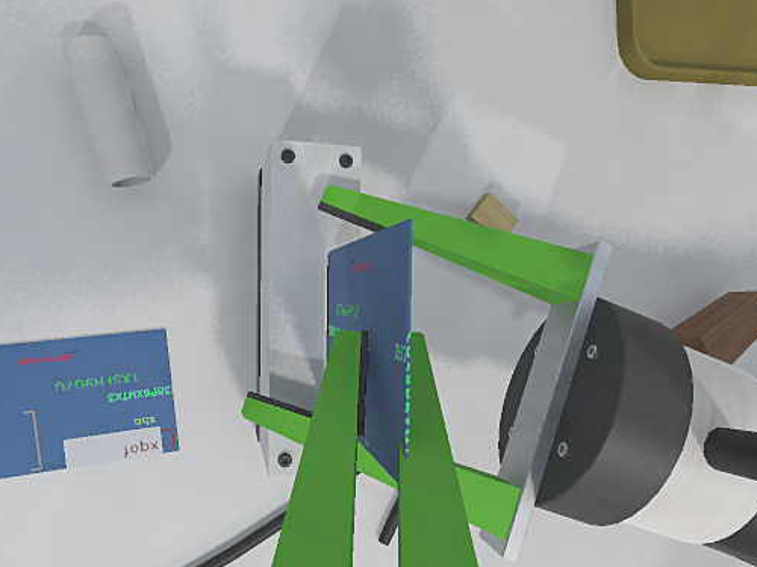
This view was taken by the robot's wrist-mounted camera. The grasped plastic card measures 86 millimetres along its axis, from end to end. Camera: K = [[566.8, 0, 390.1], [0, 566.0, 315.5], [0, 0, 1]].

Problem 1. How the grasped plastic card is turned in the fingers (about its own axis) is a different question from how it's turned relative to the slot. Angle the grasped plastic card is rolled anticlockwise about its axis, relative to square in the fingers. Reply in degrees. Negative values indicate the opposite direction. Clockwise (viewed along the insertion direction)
0
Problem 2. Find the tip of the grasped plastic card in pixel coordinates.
[329, 330]
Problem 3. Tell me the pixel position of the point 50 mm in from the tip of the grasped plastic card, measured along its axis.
[364, 341]
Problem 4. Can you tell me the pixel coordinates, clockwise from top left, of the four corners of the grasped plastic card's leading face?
[328, 255], [331, 255], [329, 404], [327, 404]
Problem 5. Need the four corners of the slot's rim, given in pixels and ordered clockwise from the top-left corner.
[327, 254], [333, 254], [331, 408], [325, 408]
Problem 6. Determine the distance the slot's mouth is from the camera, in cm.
20.1 cm
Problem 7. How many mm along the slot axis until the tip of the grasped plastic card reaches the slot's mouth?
Hard to tell when looking along the axis: probably 0 to 8 mm. A side view would help.
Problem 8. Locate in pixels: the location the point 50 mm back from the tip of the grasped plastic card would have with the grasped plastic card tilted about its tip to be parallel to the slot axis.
[364, 341]
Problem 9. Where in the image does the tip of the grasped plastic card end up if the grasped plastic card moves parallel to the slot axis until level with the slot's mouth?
[327, 329]
